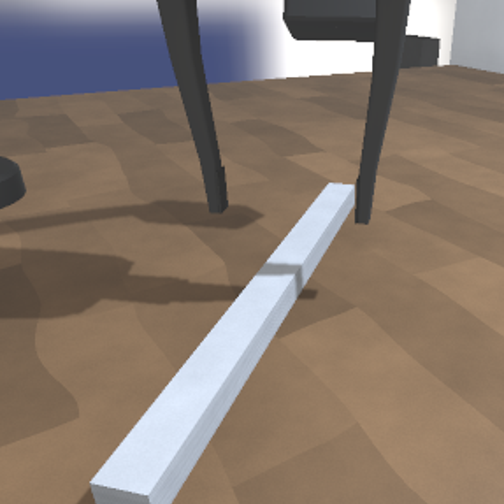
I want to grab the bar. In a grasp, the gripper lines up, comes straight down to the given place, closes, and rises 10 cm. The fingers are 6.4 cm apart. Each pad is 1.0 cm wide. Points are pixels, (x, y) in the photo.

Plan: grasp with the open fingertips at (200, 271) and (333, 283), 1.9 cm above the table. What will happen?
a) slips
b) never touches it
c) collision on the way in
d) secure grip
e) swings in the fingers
b
